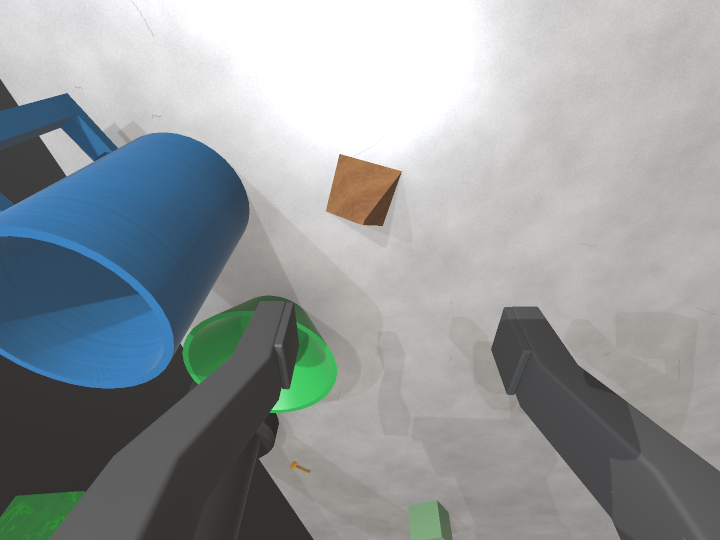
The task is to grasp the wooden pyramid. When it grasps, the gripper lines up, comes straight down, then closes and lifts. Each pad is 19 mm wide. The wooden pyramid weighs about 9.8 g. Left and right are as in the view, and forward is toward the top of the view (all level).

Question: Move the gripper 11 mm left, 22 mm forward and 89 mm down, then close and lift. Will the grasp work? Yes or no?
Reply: No
